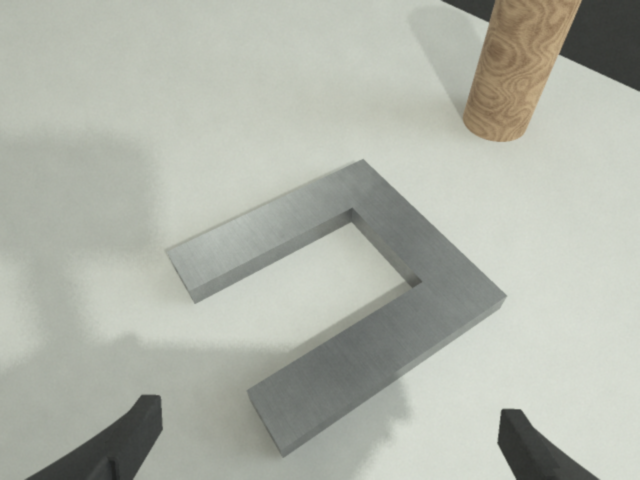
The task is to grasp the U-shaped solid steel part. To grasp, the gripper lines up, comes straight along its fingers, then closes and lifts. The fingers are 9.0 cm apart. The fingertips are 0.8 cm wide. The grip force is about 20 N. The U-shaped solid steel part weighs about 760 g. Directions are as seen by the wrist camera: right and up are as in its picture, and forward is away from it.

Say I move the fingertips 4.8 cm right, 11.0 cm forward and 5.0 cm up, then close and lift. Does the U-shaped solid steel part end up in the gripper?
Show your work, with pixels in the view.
Open fingertips: (331, 234) and (511, 239)
Their height above the table: 1.3 cm
Way in: clear.
The fingers overlap it by 0.4 cm from their tips.
They meet a corner or a slope.
That's too steep for friction to hold.
Answer: No.
